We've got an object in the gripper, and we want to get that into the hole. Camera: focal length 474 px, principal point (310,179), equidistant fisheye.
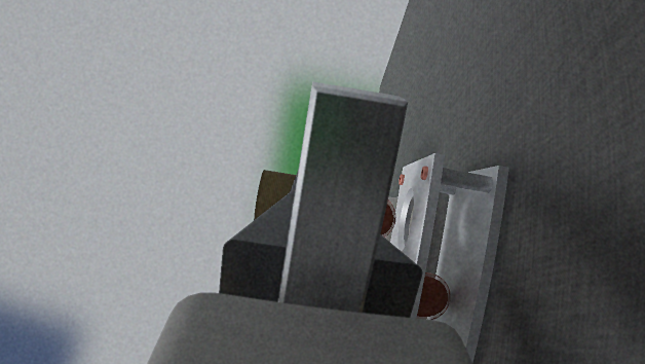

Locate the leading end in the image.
(394,220)
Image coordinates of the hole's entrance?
(405,219)
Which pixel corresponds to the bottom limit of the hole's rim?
(401,245)
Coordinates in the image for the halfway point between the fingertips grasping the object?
(304,202)
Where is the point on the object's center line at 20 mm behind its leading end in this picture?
(336,211)
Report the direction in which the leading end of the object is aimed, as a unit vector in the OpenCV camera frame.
[0.99, 0.16, 0.01]
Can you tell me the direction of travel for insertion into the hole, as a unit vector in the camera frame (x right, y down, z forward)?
[0.99, 0.17, -0.02]
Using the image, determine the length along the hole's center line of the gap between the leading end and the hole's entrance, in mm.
3.3
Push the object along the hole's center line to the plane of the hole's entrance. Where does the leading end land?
(404,222)
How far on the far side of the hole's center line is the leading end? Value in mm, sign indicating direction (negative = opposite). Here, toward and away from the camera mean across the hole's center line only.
1.2
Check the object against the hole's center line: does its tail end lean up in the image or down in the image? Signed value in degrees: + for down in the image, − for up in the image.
1
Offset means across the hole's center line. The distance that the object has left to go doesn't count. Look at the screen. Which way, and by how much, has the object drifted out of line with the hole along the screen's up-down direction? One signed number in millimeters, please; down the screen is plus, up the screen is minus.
+0.9 mm
